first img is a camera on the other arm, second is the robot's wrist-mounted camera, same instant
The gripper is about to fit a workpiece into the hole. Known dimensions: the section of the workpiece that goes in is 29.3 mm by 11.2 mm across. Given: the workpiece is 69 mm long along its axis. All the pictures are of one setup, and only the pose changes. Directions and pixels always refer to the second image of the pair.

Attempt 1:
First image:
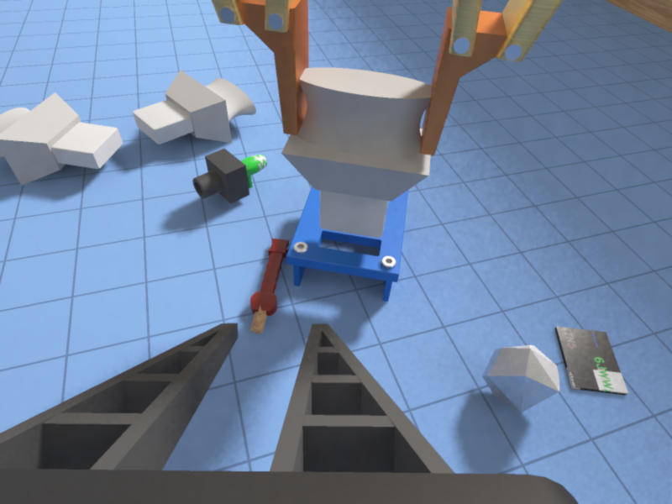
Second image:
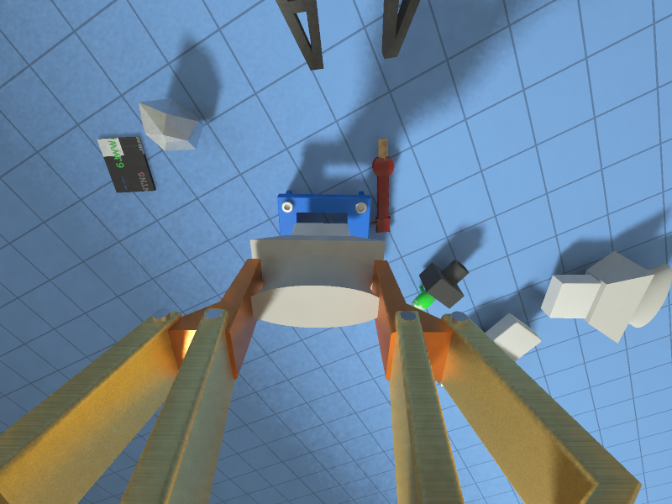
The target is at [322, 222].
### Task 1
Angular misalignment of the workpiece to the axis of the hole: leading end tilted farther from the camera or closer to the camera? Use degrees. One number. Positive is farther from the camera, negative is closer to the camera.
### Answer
0
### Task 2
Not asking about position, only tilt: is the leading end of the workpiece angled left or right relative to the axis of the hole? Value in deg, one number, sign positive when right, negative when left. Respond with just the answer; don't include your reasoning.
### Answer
0
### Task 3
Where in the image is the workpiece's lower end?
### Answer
[321, 232]
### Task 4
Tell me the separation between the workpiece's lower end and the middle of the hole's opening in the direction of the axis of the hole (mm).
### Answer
9.4 mm

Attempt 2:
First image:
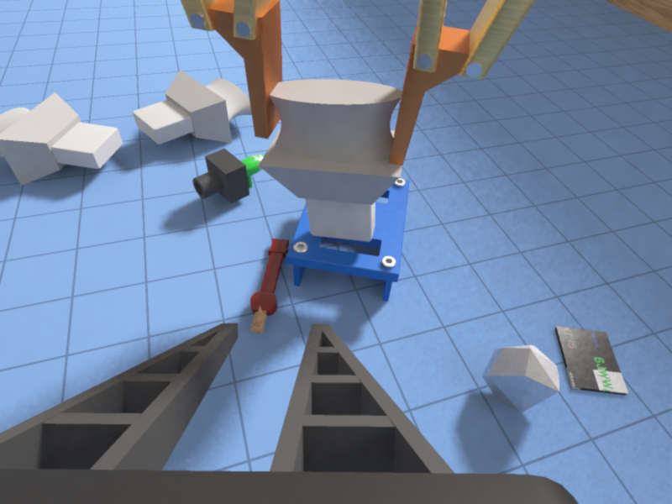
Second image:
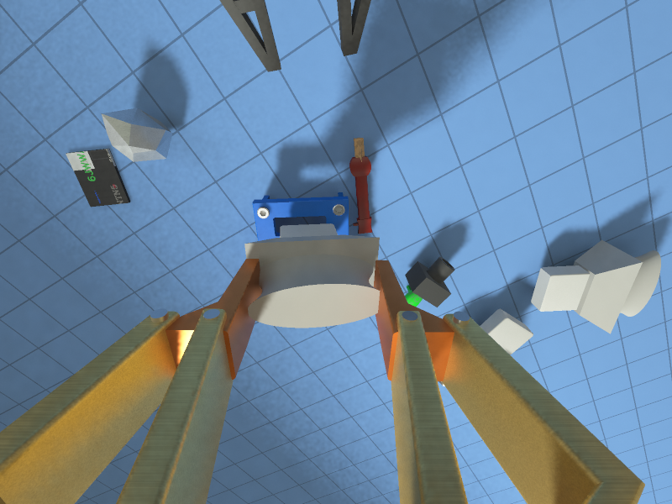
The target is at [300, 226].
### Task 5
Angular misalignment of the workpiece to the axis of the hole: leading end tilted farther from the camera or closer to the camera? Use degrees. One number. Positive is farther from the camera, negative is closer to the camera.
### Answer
2
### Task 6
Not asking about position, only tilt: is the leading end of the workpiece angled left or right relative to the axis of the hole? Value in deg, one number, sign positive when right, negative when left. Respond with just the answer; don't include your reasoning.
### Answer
-6
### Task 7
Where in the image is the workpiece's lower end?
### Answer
[307, 233]
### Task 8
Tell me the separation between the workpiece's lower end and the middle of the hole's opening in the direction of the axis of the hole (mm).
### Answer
5.1 mm

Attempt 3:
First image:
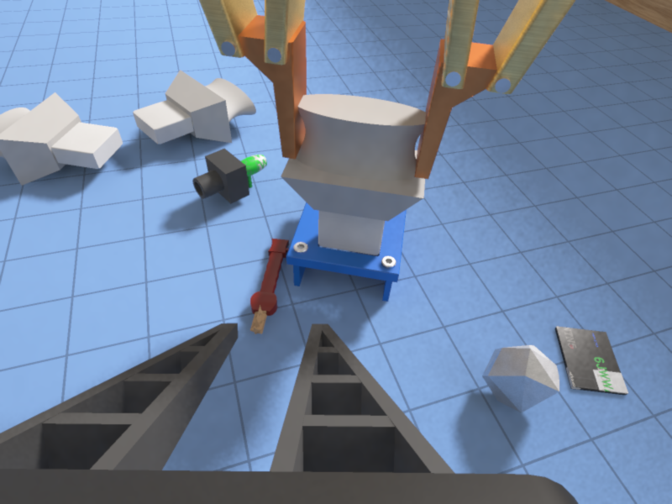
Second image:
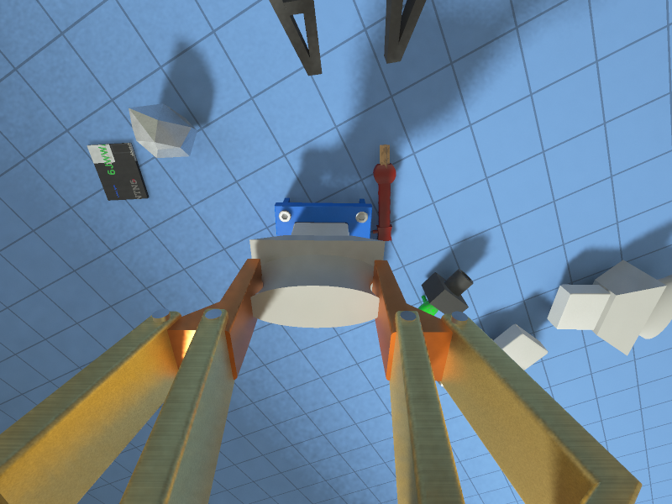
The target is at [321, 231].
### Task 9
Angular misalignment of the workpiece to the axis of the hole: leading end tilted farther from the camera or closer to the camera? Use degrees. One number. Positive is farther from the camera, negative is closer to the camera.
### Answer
0
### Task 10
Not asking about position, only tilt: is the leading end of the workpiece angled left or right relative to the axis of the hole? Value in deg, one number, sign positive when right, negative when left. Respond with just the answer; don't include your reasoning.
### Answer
0
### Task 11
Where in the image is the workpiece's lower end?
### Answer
[321, 231]
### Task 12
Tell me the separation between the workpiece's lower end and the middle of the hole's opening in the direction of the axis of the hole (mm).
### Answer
0.2 mm

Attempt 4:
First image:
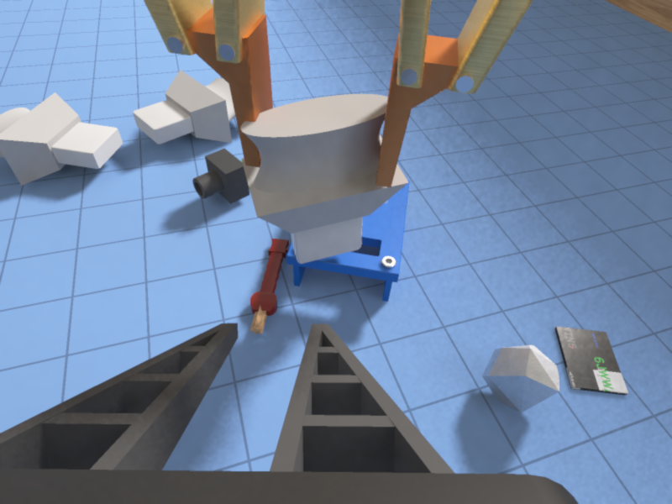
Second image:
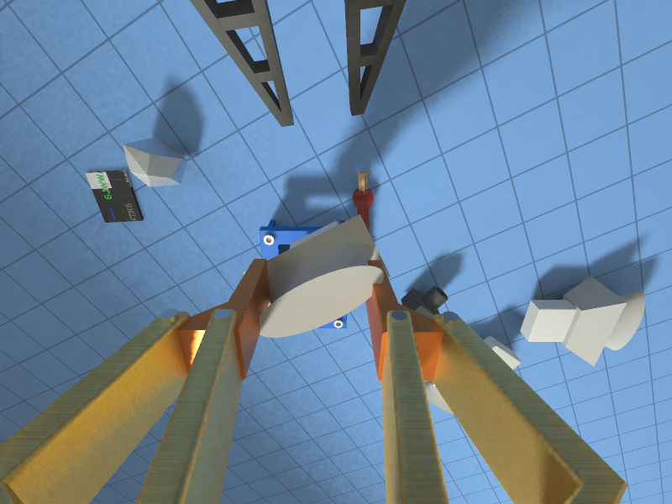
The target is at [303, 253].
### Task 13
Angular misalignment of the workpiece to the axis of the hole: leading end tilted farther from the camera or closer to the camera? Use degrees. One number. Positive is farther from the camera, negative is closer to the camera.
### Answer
6
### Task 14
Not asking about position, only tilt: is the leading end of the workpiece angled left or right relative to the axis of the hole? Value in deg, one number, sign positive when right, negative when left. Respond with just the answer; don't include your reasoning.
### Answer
-2
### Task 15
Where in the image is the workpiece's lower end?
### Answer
[317, 240]
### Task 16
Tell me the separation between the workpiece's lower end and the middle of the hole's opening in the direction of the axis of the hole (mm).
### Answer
7.0 mm

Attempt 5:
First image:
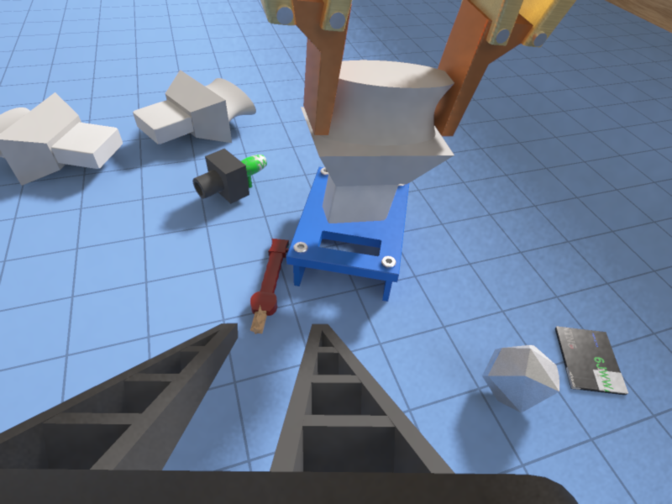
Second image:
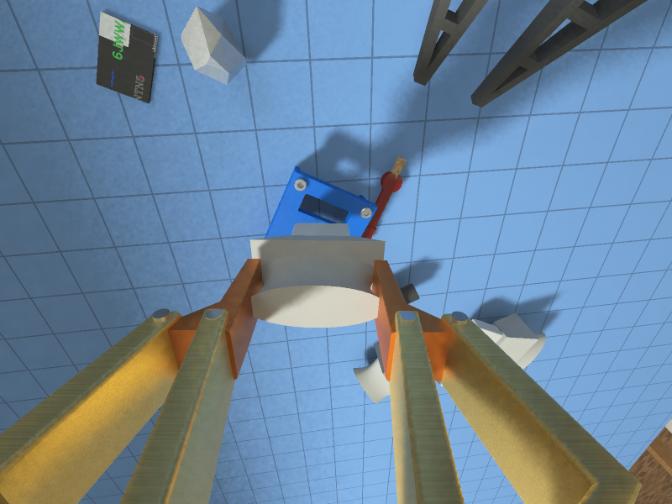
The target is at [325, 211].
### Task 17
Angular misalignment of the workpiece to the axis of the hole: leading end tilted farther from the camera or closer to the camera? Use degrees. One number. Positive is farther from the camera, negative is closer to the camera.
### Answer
4
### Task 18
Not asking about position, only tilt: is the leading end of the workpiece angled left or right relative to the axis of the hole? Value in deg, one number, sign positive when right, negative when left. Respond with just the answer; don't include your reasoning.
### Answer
6
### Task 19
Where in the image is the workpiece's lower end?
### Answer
[321, 232]
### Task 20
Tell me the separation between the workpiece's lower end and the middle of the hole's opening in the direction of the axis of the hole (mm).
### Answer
12.0 mm

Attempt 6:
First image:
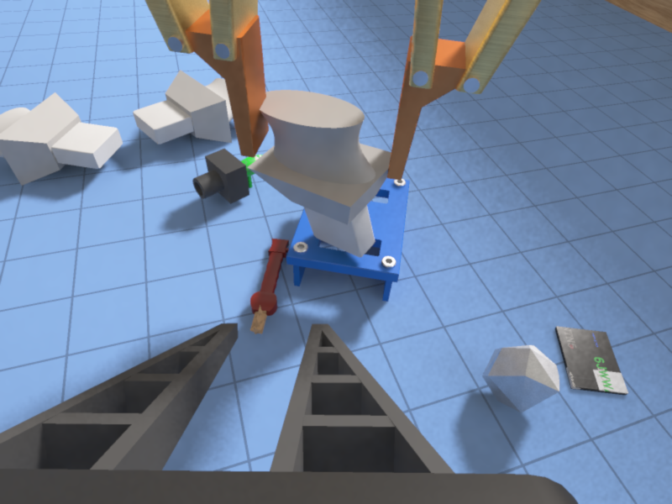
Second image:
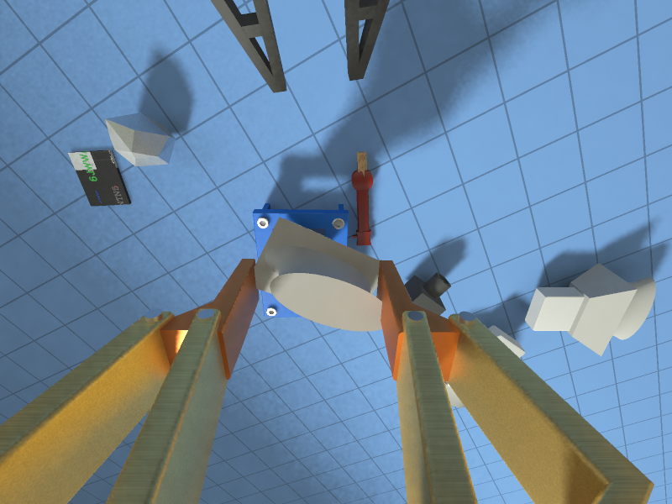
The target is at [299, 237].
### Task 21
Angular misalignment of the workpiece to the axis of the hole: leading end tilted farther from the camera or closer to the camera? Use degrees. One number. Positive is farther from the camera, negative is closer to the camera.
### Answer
7
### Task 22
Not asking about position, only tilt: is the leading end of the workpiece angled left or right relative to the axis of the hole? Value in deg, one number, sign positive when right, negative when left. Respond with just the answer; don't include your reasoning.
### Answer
-14
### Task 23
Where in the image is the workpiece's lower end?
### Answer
[303, 236]
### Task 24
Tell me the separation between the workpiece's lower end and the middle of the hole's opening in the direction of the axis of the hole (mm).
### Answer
3.9 mm
